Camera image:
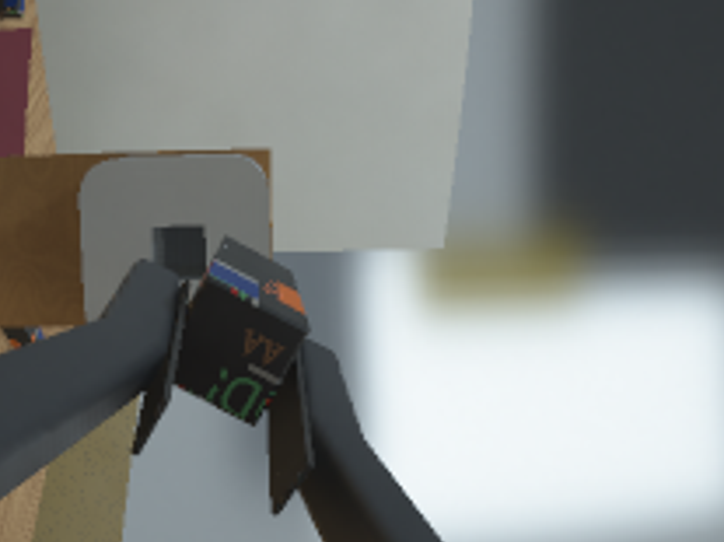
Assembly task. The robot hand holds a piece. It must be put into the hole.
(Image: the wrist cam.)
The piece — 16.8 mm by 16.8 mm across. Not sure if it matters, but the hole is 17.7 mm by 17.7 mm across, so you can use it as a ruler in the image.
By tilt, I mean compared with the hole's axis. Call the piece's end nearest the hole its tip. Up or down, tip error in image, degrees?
Down 2°
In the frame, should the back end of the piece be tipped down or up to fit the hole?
down
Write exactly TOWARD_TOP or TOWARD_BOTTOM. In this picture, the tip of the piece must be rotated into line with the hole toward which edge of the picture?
TOWARD_TOP
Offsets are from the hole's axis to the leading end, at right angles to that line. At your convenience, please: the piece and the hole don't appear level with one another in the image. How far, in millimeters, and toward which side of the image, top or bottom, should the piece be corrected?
Toward the bottom, 5.1 mm
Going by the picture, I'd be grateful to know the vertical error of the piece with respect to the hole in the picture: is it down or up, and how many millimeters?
Up, 5.1 mm
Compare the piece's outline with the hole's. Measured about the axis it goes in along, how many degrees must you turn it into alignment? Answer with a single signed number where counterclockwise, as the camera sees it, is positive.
+30 degrees
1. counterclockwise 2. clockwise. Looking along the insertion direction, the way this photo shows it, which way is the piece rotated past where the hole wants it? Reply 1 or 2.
2
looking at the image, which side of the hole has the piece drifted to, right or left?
right
